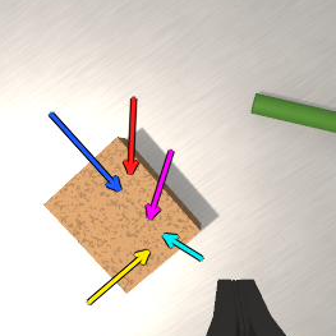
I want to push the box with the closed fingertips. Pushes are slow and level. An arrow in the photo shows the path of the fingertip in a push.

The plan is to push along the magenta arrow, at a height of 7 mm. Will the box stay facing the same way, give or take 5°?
No.
